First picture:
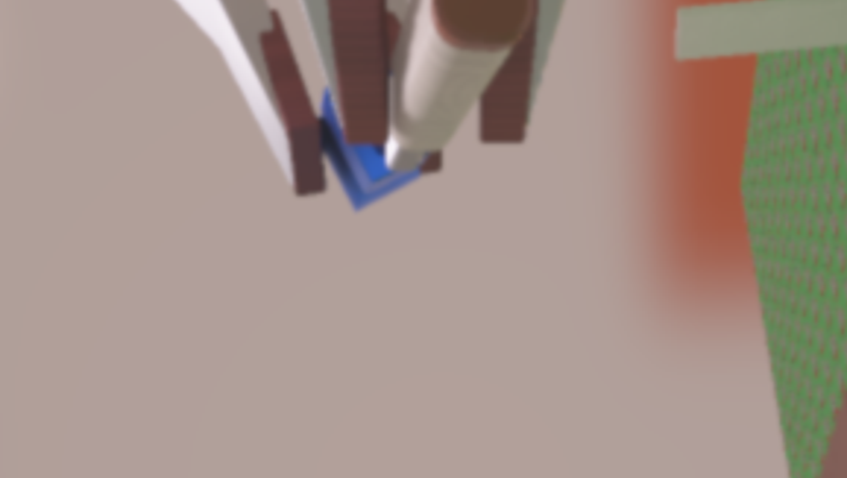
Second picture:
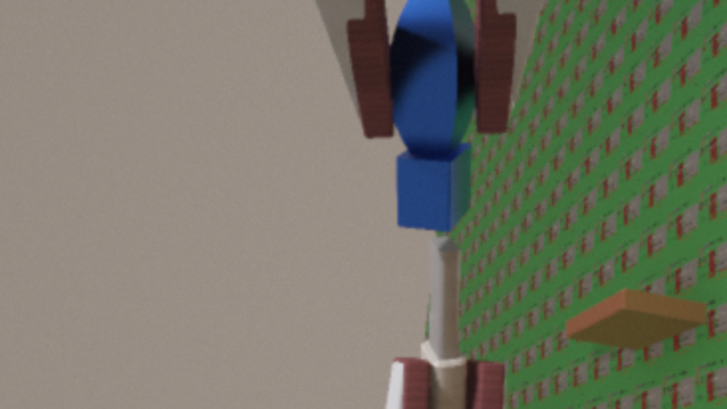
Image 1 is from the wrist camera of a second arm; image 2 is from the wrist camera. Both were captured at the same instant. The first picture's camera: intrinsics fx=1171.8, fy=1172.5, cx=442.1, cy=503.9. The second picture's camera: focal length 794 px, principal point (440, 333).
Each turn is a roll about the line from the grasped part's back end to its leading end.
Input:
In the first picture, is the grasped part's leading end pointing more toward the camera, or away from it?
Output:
Toward
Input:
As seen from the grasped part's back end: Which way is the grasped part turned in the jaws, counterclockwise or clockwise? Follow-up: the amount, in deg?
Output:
Clockwise, 16.9°
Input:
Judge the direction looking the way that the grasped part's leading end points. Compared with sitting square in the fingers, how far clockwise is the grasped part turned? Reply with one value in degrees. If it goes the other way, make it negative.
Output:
16.9
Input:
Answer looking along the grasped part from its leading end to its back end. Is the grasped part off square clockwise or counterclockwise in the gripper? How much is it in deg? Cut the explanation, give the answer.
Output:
Counterclockwise, 16.9°
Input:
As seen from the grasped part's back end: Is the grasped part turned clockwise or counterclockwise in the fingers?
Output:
Clockwise
